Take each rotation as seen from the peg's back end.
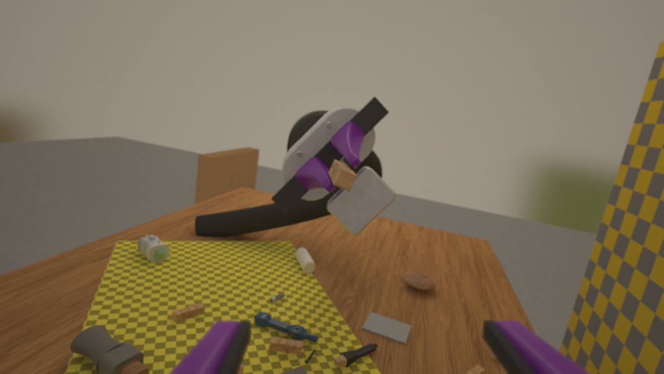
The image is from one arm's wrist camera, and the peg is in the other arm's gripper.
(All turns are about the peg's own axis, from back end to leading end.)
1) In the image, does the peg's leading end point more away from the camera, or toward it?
Toward
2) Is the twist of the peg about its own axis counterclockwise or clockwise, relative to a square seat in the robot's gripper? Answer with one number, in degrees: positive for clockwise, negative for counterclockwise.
20
